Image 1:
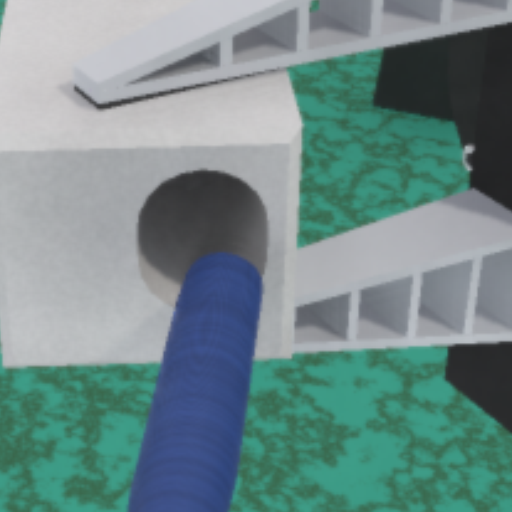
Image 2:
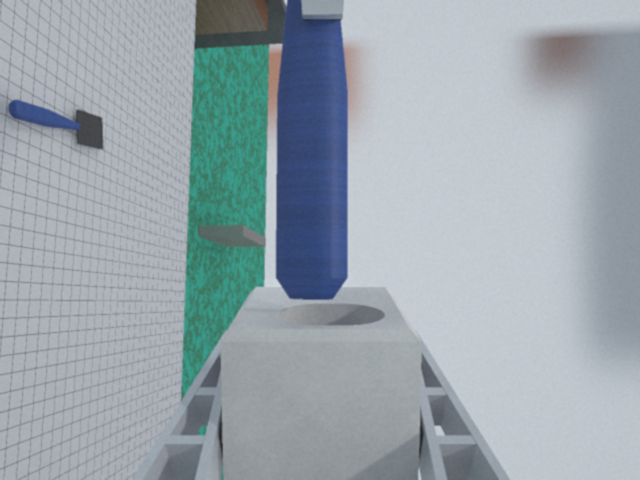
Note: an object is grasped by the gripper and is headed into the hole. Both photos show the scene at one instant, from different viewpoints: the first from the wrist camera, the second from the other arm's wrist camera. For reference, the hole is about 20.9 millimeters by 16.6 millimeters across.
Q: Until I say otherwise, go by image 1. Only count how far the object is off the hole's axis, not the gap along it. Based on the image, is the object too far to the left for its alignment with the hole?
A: No
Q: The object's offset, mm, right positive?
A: 1.8 mm
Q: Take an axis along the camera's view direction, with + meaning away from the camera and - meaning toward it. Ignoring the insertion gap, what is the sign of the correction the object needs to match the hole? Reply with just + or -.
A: -
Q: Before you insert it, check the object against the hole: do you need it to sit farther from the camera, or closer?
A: Closer
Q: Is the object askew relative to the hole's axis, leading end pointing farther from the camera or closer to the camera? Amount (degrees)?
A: farther, 1°
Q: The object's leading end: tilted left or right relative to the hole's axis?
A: right
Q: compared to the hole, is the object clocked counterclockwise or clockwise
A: clockwise
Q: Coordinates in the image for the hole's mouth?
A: (202, 243)
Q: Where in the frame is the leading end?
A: (221, 283)
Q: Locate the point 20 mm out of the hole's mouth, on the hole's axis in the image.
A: (212, 331)
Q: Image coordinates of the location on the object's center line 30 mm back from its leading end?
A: (193, 429)
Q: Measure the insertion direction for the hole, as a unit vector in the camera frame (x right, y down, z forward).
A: [-0.03, -0.54, 0.84]
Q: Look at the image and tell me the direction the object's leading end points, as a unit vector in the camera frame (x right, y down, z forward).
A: [0.14, -0.54, 0.83]
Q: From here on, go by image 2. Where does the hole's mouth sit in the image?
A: (331, 313)
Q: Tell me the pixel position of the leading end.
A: (311, 298)
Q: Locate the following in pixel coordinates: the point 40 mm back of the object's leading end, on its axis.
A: (312, 92)
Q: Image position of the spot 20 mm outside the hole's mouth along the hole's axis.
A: (331, 211)
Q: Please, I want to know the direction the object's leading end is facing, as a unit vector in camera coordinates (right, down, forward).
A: [0.00, 1.00, -0.05]
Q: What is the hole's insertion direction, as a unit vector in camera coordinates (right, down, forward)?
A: [0.00, 0.99, 0.12]
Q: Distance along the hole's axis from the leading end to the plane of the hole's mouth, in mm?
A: 3.5 mm
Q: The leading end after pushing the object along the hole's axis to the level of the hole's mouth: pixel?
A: (311, 316)
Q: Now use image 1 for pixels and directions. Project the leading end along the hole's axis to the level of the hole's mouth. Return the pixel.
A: (219, 269)
